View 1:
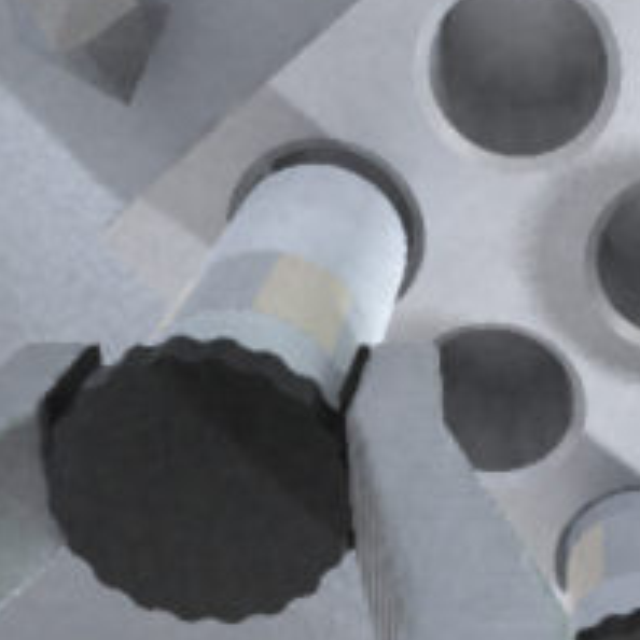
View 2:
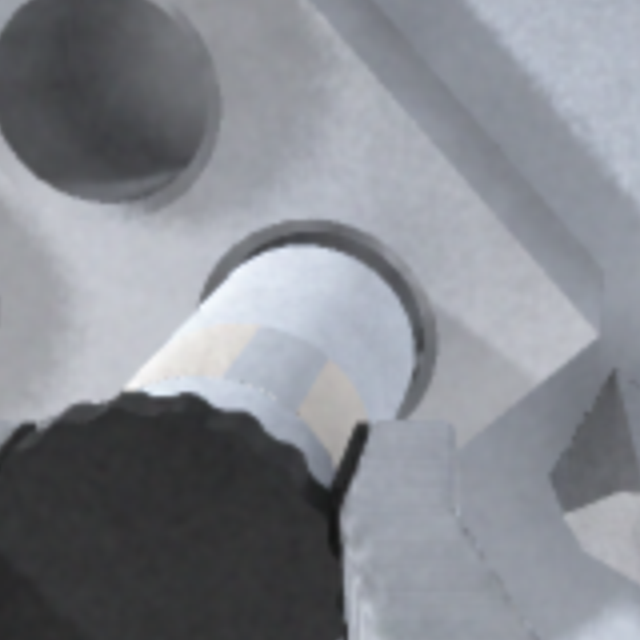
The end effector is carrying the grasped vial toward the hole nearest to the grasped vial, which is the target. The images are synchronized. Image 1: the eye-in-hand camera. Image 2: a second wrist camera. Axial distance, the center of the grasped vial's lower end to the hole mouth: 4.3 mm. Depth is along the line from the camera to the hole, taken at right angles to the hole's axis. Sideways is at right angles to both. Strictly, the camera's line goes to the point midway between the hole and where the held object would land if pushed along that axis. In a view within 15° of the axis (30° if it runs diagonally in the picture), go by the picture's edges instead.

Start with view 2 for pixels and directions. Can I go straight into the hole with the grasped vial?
Yes. It's lined up and straight, so guide it straight in.
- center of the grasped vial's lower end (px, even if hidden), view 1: (321, 244)
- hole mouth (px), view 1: (326, 233)
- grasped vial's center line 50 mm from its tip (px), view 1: (252, 388)
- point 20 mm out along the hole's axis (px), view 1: (303, 281)
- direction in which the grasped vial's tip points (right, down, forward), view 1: [0.00, -0.44, 0.90]
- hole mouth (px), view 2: (316, 338)
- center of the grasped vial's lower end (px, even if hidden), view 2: (310, 346)
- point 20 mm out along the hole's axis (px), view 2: (287, 384)
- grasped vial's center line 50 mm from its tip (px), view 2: (221, 485)
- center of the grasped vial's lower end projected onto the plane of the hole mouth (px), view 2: (316, 337)
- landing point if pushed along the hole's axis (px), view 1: (326, 234)
